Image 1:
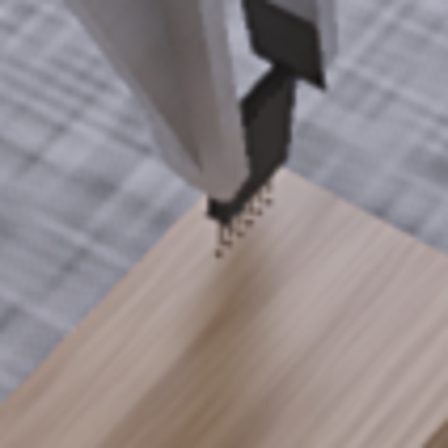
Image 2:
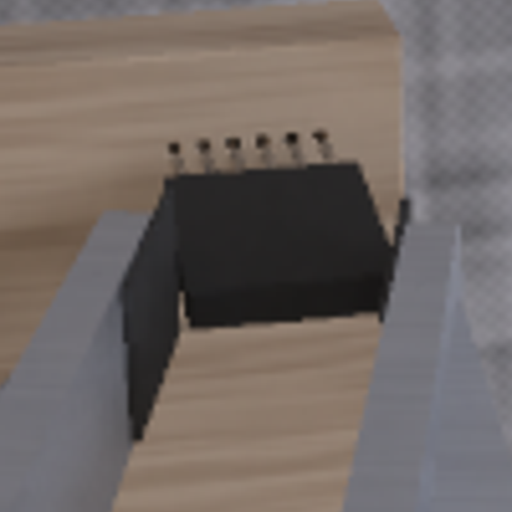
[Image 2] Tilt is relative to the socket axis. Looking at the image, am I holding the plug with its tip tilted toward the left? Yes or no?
No
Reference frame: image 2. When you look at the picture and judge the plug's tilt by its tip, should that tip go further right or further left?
The tip should go further left.
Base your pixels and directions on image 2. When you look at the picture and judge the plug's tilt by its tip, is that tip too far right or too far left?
The tip is too far right.
